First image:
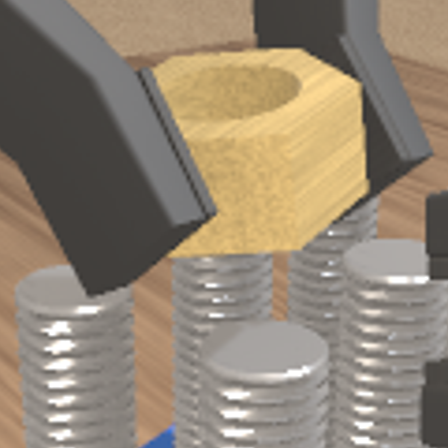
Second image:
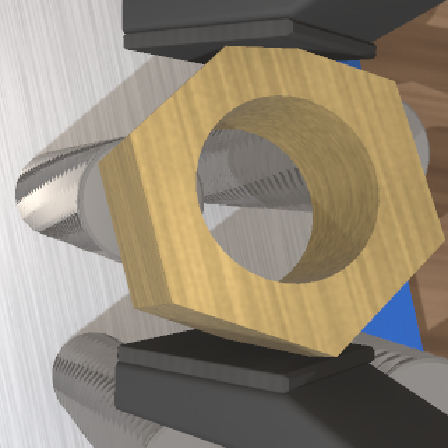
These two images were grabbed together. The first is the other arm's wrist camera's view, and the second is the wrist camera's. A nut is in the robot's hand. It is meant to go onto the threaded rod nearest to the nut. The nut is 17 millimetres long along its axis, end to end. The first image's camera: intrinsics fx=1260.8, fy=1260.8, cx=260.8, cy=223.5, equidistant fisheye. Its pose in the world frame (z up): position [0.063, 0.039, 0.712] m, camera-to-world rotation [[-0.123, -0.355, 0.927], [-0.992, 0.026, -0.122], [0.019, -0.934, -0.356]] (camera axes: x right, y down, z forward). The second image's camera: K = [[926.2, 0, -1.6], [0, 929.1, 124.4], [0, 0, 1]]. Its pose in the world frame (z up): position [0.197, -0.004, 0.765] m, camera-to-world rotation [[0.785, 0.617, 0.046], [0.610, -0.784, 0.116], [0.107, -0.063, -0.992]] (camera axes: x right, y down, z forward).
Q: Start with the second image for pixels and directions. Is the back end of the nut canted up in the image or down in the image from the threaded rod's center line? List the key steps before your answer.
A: Leading end at (234, 208)
10 mm back along its center line: (264, 197)
If it were straight, that would be at (264, 211)
The difference has a component of 14.1 px up in the image
At about 8.58 px/mm, that's 14.1 / 8.58 = 1.6 mm
Its back end leans asin(1.6 / 10) = 9° that way, so its leading end points down in the image
=> Up

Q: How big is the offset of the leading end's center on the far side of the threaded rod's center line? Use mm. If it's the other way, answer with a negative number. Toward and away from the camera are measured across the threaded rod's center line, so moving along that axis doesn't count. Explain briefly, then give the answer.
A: The second image: leading end at (234, 208), threaded rod at (143, 200)
The first image: leading end at (239, 201), threaded rod at (264, 345)
Let g be the gap along the axis, d the offset away from the second image's camera, and s the offset downward in the second image
s ≈ 0.3 mm
In the second image it looks 11.5 mm out along the axis: 0.26 g + 0.97 d = 11.5
In the first image it looks 20.7 mm out along the axis: 0.9 g + 0.33 d + 0.29 s = 20.7
Solving: g = 20.6 mm, d = 6.3 mm
=> 6.3
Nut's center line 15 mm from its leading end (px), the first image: (227, 105)
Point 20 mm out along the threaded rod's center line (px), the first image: (266, 217)
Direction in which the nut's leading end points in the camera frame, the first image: [0.10, 0.88, 0.46]
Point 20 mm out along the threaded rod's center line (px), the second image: (184, 202)
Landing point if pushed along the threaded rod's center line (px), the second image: (184, 205)
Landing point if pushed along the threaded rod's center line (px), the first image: (237, 330)

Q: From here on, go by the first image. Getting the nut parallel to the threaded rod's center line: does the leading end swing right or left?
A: Left

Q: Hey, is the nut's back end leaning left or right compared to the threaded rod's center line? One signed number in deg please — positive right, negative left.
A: -7

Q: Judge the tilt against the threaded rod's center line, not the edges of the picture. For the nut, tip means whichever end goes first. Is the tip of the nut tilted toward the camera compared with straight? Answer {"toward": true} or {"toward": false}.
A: {"toward": false}
